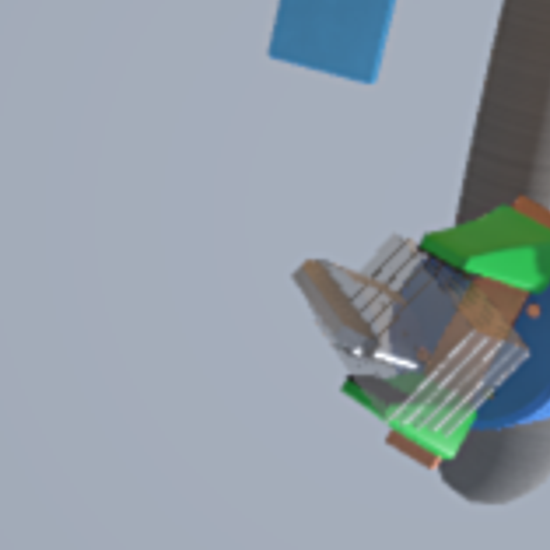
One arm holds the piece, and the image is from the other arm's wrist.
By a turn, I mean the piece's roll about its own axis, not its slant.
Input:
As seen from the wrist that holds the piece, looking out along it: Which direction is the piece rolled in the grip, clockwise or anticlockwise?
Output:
Anticlockwise
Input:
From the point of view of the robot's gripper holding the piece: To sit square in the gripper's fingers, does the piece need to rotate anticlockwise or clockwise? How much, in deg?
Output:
17 deg clockwise
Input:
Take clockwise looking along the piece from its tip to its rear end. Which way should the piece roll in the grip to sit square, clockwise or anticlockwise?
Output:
Anticlockwise
